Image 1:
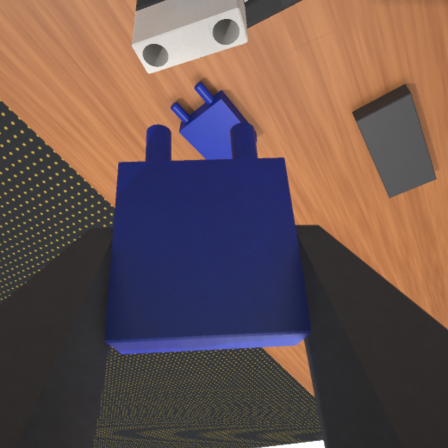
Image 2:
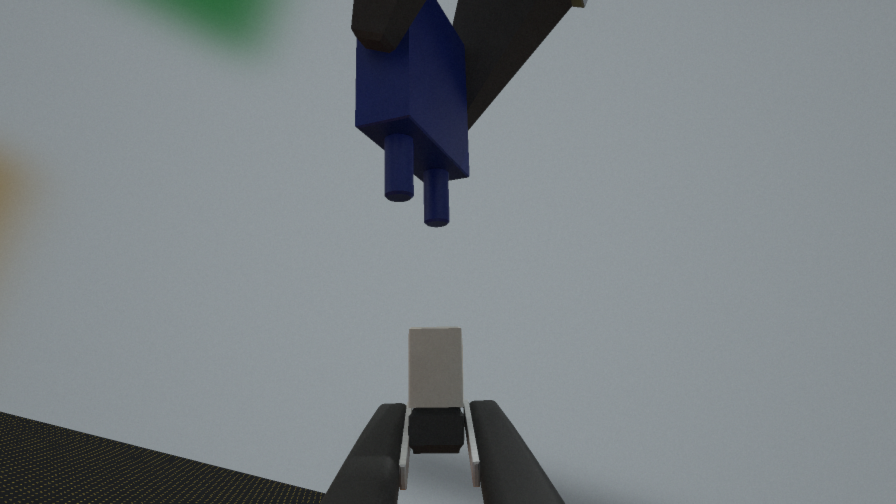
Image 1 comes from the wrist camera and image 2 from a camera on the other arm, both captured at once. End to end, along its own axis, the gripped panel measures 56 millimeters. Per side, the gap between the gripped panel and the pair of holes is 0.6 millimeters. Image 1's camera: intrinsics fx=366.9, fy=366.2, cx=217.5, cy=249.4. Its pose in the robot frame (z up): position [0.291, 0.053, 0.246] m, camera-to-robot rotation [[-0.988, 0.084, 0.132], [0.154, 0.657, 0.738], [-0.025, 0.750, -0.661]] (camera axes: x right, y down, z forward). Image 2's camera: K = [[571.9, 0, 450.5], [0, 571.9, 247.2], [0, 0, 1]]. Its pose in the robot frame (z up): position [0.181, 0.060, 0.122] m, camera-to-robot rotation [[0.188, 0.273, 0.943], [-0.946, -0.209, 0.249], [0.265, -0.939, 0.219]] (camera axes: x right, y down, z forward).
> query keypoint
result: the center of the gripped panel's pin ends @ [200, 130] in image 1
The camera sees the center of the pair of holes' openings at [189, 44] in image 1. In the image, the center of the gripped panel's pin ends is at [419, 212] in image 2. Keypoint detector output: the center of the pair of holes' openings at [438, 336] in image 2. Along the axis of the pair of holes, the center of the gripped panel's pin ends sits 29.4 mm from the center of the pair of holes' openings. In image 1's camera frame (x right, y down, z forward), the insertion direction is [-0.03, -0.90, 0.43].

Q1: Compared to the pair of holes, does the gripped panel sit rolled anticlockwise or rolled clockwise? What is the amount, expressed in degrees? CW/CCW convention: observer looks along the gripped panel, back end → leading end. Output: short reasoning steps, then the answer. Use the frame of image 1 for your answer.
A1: Across its leading end, its midline runs from [146, 132] to [253, 129]
Matched to the pair of holes, that would run from [152, 144] to [252, 116]
So it's rolled about 19° clockwise
So: Clockwise, 19 degrees
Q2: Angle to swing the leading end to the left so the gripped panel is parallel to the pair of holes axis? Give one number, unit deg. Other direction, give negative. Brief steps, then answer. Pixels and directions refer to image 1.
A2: Leading end at [200, 130]
50 mm back along its center line: [208, 315]
If it were straight, that would be at [202, 315]
The difference has a component of 5.9 px to the right
At about 4.83 px/mm, that's 5.9 / 4.83 = 1.2 mm
Its back end leans asin(1.2 / 50) = 1° that way, so its leading end points to the left
So: -1
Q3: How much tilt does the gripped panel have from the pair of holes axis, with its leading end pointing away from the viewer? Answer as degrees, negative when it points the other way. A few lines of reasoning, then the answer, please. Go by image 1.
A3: If it were straight, the gripped panel would be seen about 47° from end-on
It's seen about 47° from end-on
Its back end leans 47 - 47 = 0°
So: 0
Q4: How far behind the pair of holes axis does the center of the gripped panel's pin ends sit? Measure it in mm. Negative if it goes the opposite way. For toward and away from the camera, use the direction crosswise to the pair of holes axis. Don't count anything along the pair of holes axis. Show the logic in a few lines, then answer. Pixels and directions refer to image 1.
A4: Image 1: leading end at [200, 130], pair of holes at [189, 44]
Image 2: leading end at [419, 212], pair of holes at [438, 336]
Let g be the gap along the axis, d the offset away from image 1's camera, and s the offset to the right in image 1
s ≈ 2.9 mm
In image 1 it looks 19.9 mm out along the axis: 0.58 g + 0.81 d - 0.02 s = 19.9
In image 2 it looks 29.4 mm out along the axis: 0.99 g - 0.05 d + 0.11 s = 29.4
Solving: g = 29.6 mm, d = 3.5 mm
So: 3.5
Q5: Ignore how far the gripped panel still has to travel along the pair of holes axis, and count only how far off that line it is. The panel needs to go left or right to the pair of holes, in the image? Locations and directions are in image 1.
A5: Left
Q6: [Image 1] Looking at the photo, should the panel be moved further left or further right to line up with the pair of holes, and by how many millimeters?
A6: Further left, 2.9 mm
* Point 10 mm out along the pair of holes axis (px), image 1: [189, 68]
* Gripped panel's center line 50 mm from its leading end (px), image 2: [416, 29]
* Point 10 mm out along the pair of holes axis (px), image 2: [438, 293]
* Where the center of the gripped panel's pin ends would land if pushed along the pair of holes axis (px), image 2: [419, 336]
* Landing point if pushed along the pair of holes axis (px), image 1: [199, 55]
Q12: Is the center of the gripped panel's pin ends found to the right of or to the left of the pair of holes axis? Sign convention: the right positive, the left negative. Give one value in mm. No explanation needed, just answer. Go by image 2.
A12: -4.4
